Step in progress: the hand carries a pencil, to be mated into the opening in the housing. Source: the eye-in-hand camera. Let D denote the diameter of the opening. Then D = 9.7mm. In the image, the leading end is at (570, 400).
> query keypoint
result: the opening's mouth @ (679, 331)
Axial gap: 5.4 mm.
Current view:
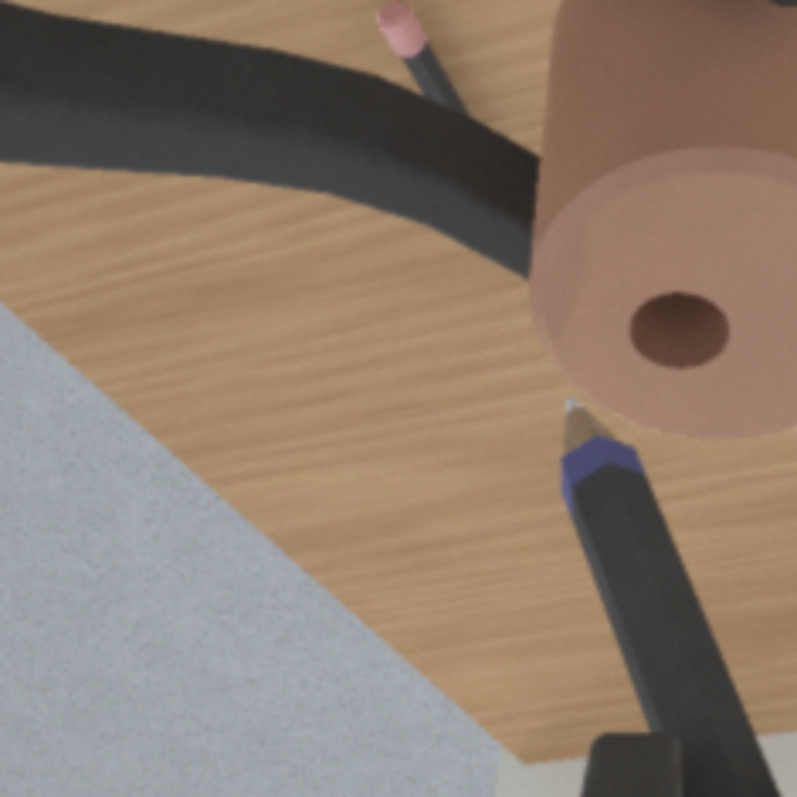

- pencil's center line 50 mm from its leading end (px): (706, 745)
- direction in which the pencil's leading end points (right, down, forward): [-0.25, -0.65, 0.71]
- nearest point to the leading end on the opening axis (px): (678, 369)
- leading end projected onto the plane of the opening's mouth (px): (573, 362)

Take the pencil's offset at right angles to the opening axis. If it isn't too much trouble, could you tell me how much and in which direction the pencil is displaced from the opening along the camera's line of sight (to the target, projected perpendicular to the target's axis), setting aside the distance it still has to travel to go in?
4.8 mm away from the camera

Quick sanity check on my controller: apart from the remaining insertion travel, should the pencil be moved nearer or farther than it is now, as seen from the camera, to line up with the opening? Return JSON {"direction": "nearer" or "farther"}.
{"direction": "nearer"}

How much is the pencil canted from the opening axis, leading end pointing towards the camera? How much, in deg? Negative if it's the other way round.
-10

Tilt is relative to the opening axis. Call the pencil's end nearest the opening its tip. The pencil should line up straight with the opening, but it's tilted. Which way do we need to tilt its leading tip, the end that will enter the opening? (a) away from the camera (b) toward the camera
b

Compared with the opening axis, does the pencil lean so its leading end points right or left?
left

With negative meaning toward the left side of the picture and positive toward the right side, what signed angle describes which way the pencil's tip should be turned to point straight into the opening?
+15°
